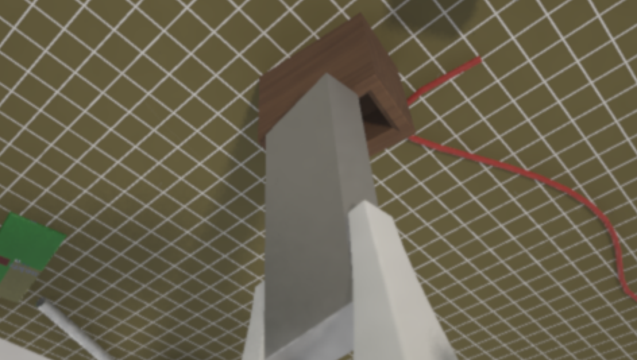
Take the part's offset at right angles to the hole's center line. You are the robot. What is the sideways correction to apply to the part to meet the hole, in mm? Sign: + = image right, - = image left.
+6.8 mm

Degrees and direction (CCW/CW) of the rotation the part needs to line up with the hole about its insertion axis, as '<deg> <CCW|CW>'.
16 CW

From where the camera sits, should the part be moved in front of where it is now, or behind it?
behind
